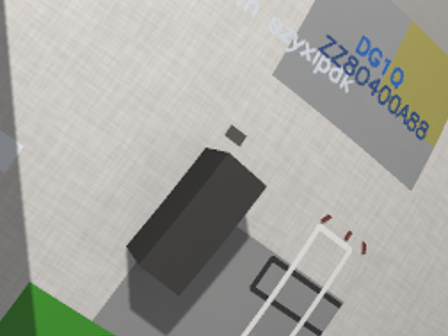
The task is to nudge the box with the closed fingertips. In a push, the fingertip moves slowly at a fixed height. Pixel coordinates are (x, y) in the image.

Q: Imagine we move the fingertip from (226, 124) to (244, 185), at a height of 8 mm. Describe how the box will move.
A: It slides, and turns clockwise by about 25° (seen from above).
